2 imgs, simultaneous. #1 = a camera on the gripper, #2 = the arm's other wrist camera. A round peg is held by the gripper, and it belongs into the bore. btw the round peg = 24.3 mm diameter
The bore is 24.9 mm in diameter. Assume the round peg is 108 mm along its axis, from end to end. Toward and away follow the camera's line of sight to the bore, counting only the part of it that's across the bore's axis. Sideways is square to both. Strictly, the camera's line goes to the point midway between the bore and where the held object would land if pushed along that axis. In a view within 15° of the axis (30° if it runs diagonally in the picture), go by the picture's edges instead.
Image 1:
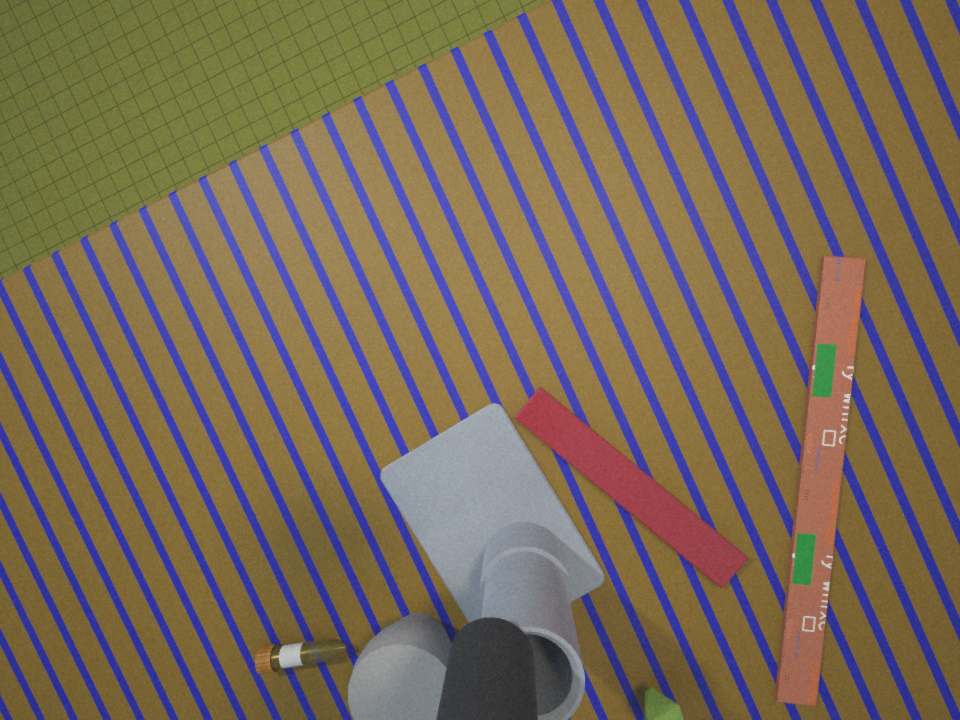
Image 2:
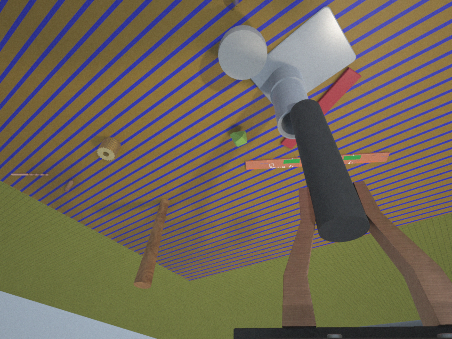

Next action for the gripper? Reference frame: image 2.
Shift the round peg 9 mm to the left and 9 mm further from the camera. Then slide it straight in.
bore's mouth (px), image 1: (529, 680)
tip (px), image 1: (491, 658)
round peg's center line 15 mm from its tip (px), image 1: (489, 693)
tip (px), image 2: (305, 112)
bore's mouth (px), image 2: (296, 124)
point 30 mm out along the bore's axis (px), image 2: (302, 147)
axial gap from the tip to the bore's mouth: 1 mm
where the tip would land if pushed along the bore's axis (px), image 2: (305, 112)
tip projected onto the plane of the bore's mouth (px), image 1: (491, 656)
